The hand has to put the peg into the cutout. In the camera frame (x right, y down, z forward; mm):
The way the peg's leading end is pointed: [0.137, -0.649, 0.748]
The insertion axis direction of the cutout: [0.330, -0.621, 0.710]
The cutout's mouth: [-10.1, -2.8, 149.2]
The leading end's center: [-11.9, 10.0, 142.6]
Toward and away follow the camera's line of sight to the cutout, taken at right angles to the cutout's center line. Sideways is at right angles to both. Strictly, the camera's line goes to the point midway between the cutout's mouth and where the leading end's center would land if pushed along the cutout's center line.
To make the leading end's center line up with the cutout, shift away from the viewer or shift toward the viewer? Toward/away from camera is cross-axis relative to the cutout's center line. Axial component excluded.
Toward

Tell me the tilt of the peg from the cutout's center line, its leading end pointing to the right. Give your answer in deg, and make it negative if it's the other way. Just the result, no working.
-10

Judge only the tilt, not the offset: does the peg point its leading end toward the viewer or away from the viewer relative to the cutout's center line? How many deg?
Away, 5 deg

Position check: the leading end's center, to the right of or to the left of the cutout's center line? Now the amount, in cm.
Right, 0.47 cm
